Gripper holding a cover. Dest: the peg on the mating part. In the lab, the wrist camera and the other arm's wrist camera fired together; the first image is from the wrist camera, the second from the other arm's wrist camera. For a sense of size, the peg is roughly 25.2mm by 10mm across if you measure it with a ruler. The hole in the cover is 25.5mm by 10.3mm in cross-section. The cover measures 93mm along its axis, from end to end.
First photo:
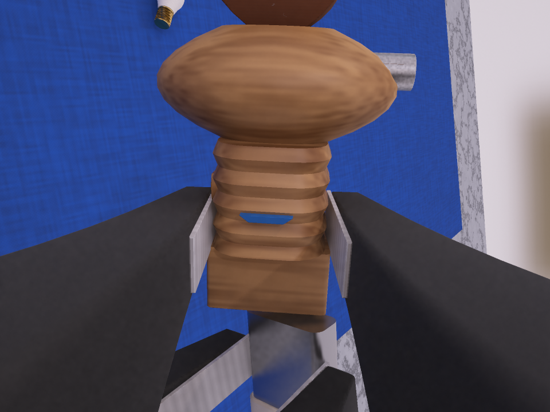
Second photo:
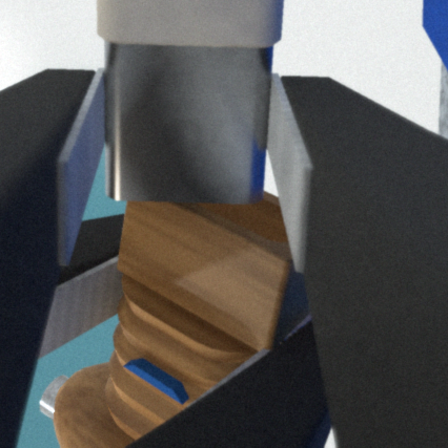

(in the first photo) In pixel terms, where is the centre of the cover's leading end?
(268, 297)
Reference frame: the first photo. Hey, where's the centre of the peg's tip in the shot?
(289, 314)
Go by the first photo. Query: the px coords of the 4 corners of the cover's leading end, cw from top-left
(218, 280), (324, 288), (325, 316), (206, 307)
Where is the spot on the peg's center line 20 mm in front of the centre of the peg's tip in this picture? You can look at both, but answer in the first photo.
(285, 242)
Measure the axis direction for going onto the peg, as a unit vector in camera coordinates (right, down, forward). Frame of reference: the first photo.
[0.06, 0.98, 0.21]
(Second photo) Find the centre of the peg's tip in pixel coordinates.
(184, 186)
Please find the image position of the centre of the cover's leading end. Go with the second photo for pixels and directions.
(231, 201)
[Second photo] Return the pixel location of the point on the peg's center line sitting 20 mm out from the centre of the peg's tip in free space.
(181, 289)
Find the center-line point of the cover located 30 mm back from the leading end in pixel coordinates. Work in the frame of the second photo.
(202, 348)
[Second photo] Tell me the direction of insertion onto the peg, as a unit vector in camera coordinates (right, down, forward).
[0.03, -0.93, -0.37]
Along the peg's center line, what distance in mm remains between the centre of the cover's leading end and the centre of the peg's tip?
2.9 mm
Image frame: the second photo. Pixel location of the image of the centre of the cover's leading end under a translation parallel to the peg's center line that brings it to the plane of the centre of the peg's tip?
(232, 186)
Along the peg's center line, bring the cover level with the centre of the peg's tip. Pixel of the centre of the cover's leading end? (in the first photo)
(269, 307)
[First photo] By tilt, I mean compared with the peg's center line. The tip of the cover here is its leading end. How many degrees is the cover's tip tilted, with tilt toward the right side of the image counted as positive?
-5.3°
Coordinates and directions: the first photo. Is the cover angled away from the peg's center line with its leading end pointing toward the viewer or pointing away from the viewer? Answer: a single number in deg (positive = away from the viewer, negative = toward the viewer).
5.1
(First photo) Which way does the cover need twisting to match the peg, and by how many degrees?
Clockwise, 34.8°
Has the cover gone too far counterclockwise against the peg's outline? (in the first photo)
Yes
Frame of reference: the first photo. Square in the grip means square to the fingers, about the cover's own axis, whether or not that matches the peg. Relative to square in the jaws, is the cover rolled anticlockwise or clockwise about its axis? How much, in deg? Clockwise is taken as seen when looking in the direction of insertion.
Clockwise, 4.6 degrees
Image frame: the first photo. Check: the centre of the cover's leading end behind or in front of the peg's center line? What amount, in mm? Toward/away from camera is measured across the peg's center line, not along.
Behind, 5.5 mm
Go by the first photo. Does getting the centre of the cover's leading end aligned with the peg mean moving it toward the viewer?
Yes
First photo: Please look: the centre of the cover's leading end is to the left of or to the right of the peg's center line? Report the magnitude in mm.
Left, 5.5 mm
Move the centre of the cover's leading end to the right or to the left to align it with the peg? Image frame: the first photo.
Right
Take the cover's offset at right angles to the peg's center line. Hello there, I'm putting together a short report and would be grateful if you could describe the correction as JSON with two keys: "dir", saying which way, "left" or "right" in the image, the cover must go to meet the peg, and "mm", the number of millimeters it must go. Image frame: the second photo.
{"dir": "left", "mm": 7.7}
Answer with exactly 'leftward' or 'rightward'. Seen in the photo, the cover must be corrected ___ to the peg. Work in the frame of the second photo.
leftward
